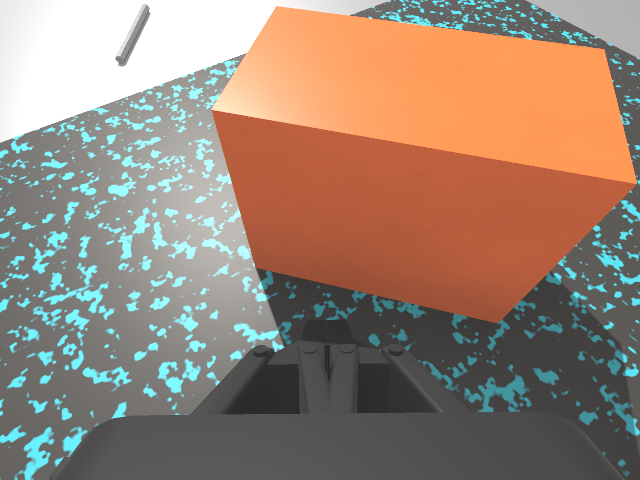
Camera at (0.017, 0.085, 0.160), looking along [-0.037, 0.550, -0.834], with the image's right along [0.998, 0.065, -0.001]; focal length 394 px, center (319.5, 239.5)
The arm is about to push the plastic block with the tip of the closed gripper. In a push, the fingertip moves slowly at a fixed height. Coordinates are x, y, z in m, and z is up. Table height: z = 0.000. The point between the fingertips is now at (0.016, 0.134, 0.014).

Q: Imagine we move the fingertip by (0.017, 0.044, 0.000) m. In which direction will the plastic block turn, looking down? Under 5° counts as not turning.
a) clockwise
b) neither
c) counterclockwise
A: b

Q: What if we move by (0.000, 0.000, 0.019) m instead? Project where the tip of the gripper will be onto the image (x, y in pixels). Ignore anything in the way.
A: (327, 324)
